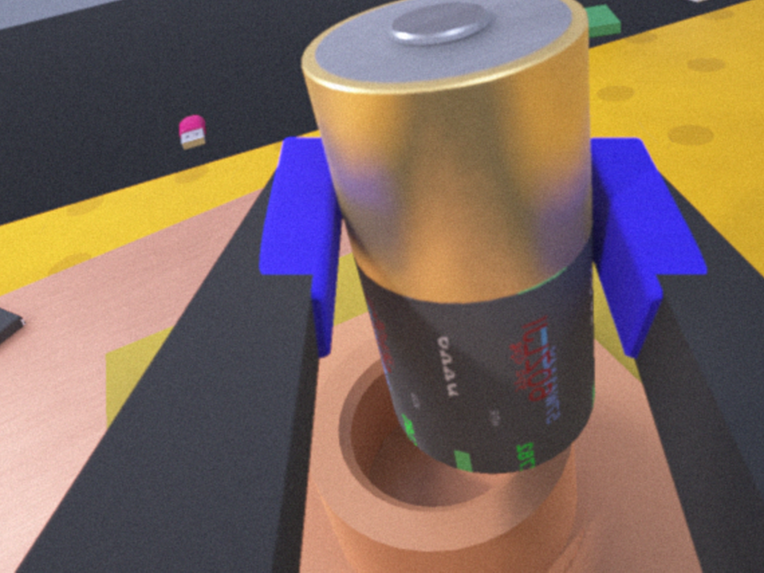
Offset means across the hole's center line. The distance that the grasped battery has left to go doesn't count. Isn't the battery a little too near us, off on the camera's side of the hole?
Yes

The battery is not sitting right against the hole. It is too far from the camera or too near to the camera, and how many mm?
Too near to the camera, by 8 mm.

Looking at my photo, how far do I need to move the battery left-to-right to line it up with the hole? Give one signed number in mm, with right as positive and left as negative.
-11 mm

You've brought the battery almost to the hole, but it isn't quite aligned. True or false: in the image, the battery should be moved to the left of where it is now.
True
